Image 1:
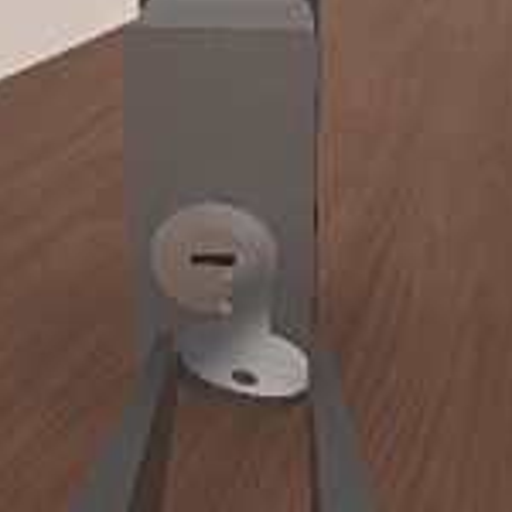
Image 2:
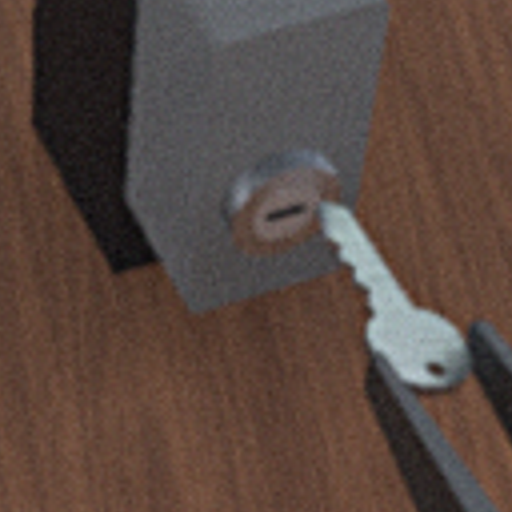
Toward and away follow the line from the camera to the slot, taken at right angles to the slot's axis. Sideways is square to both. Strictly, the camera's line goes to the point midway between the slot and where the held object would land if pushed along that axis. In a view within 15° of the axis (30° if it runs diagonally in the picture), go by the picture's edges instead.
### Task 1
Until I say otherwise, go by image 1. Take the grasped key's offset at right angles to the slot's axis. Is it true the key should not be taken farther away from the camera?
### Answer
No
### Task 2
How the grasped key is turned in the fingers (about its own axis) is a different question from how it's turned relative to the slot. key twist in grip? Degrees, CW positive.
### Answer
+15°
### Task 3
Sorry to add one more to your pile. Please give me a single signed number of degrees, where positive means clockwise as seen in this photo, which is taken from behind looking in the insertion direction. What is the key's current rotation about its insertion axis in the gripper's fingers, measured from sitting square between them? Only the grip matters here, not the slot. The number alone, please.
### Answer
15
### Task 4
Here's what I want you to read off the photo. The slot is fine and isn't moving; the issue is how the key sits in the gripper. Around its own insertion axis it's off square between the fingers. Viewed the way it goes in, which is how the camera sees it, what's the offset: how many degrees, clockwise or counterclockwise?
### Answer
15 degrees clockwise
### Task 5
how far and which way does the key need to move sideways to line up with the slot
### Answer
6 mm left
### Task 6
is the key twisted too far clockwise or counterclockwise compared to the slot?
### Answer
clockwise
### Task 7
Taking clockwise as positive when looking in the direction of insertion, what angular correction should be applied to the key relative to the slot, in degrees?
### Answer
-15°
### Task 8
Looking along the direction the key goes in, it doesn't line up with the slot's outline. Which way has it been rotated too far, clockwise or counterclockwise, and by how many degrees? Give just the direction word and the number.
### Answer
clockwise 15
